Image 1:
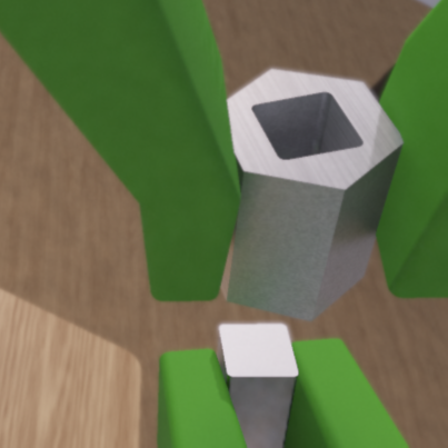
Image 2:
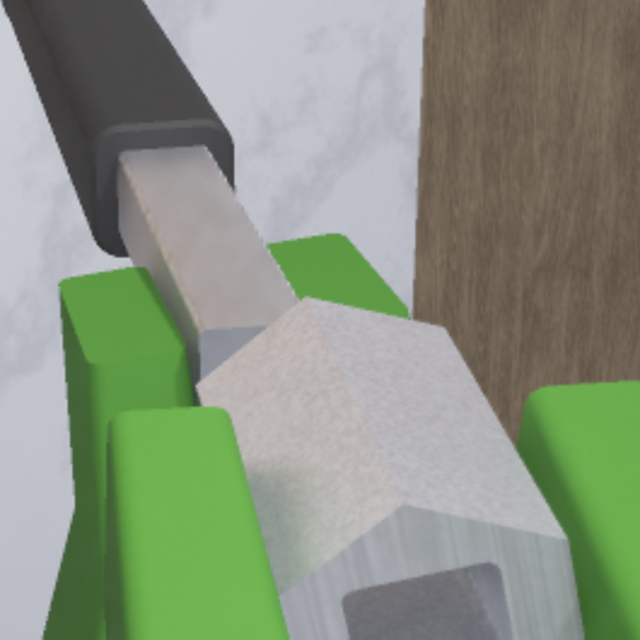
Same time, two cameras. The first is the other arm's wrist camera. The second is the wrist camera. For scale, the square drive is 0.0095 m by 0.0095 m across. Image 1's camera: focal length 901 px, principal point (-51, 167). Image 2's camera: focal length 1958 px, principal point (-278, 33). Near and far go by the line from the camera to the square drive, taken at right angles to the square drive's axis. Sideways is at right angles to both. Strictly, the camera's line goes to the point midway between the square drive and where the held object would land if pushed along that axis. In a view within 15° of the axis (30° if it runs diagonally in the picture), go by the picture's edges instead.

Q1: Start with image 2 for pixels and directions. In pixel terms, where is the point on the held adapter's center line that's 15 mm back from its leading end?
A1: (386, 537)
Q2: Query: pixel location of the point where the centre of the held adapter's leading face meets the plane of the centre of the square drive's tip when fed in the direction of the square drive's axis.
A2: (286, 333)
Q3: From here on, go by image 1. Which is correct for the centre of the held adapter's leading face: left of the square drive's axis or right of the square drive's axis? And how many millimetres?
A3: 1 mm right
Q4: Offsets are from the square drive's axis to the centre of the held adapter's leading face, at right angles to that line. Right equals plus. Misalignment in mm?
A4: 1 mm
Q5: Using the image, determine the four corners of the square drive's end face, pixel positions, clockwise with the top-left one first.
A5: (218, 324), (285, 324), (299, 376), (228, 376)
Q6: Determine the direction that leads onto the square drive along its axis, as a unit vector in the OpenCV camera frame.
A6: [0.12, 0.78, 0.61]
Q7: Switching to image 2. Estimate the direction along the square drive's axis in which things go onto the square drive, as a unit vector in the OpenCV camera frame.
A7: [0.04, -0.28, 0.96]
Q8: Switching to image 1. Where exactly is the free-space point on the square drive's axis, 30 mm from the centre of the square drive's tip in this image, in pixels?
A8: (280, 189)
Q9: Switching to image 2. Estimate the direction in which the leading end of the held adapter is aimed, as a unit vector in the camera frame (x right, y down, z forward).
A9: [0.03, -0.39, 0.92]
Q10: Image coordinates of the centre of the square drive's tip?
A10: (258, 378)
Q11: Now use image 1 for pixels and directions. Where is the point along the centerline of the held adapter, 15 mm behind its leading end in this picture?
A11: (294, 184)
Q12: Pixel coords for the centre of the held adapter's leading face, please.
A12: (279, 259)
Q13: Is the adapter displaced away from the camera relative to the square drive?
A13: Yes
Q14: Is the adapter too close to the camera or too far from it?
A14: Too far
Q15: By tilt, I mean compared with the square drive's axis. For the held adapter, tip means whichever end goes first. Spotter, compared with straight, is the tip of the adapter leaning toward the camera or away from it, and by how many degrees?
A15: Away from the camera, 7°
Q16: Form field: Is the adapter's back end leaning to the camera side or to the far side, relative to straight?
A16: The back end leans 7° to the camera side.
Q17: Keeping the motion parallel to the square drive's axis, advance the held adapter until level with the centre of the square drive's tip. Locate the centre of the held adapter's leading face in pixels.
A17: (269, 328)
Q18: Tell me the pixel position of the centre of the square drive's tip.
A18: (257, 349)
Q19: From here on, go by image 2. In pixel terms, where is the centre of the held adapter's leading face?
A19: (330, 412)
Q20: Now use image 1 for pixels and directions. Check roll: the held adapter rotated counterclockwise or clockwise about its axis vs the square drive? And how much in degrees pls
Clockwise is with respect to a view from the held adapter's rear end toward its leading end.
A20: 12° counterclockwise
